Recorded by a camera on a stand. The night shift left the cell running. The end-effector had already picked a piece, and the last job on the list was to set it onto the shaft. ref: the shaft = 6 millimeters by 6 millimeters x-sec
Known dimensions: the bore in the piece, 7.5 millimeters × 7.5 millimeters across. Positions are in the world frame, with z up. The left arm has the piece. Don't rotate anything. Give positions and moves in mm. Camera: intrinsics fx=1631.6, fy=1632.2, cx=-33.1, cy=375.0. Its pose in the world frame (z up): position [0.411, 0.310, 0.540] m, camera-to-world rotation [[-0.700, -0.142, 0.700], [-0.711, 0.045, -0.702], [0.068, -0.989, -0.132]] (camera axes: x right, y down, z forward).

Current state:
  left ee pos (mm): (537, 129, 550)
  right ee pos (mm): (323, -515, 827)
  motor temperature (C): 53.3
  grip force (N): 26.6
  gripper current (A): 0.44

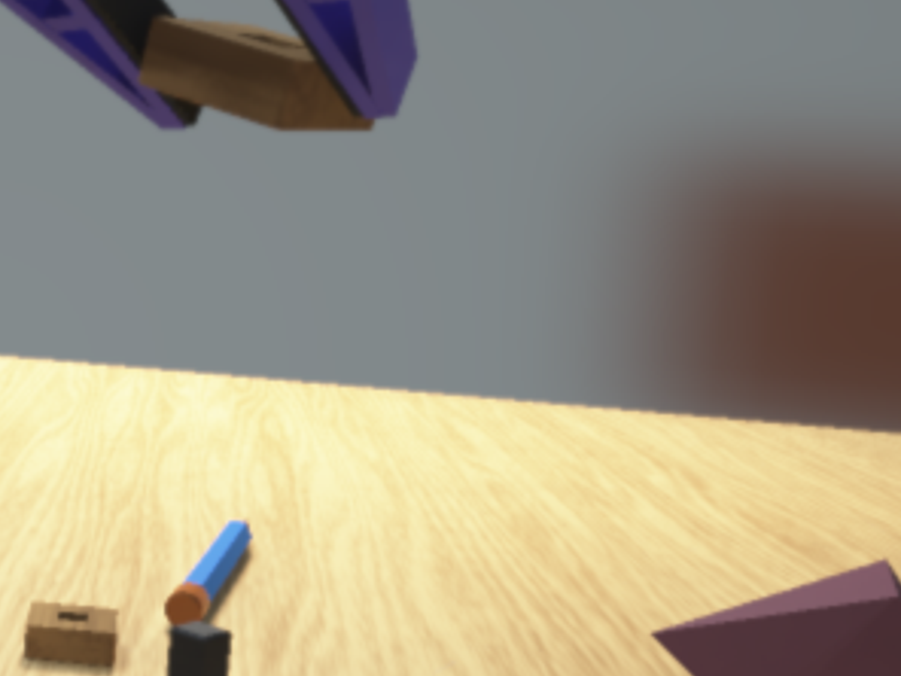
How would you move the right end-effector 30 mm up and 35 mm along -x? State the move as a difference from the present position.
(-35, 0, 30)

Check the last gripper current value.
0.44 A
